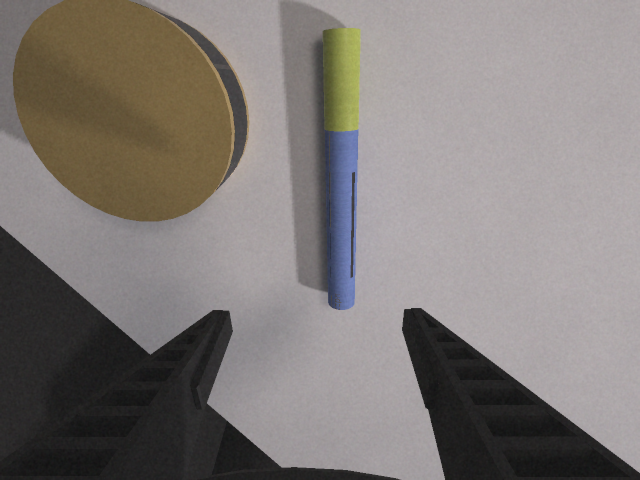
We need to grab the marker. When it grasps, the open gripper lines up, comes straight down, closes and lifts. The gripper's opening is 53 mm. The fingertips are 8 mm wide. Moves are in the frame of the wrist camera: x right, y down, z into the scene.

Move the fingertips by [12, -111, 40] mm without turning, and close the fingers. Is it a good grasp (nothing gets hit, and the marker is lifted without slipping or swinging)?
Yes.

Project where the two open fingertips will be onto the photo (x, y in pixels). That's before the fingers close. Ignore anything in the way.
[283, 40] and [407, 36]
